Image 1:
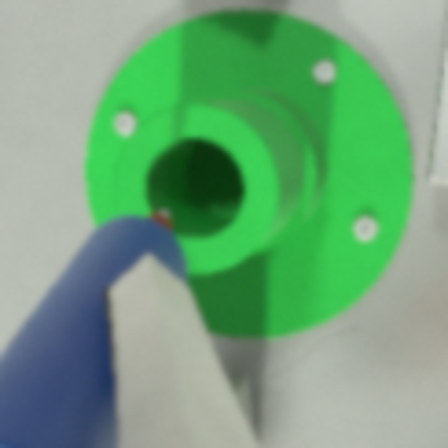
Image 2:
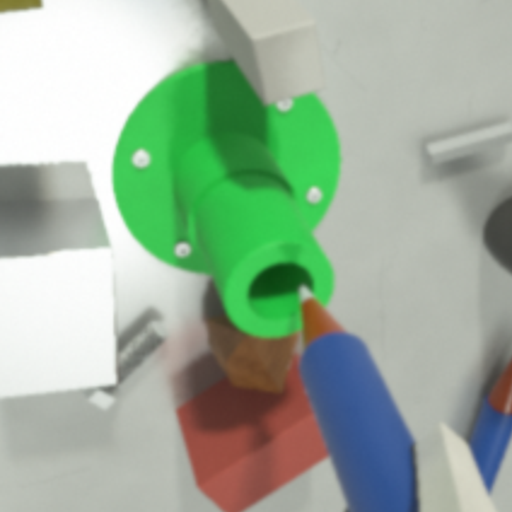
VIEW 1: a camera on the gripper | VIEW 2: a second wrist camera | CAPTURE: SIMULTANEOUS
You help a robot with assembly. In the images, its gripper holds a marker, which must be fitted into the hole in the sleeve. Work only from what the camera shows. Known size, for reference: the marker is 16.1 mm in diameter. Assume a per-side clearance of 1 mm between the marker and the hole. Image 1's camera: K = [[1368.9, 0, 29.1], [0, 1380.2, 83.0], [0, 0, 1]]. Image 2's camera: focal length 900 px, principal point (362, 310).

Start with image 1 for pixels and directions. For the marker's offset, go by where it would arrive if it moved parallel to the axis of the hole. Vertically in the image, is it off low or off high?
Low
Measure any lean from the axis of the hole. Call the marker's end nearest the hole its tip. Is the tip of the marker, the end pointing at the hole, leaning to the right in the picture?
No
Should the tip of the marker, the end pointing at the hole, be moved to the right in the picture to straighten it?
Yes
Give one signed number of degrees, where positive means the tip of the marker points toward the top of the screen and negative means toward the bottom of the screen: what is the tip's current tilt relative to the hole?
7
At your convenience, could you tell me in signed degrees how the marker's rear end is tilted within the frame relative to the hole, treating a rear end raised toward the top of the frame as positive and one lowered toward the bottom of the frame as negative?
-7°
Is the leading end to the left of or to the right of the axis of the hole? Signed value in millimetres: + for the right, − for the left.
-4.0
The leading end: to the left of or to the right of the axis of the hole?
left
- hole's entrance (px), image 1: (194, 188)
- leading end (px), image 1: (163, 215)
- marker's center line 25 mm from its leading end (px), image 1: (143, 250)
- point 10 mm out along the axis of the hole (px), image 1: (182, 192)
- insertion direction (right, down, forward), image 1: [0.31, -0.01, 0.95]
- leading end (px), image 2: (303, 289)
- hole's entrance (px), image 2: (281, 291)
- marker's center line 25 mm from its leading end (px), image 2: (324, 339)
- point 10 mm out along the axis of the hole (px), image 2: (291, 313)
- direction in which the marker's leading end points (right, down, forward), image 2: [-0.25, -0.47, 0.84]
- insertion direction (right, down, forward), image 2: [-0.34, -0.56, 0.76]
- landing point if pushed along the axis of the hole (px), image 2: (295, 275)
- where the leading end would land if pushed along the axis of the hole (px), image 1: (171, 211)
